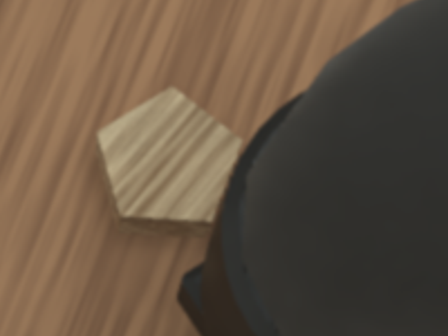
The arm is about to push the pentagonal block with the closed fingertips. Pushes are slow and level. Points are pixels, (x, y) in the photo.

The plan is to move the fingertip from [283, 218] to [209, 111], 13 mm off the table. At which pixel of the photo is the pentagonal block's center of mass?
[166, 168]

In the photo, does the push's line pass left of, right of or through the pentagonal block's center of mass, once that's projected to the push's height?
Right of it

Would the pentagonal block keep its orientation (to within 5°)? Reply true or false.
false
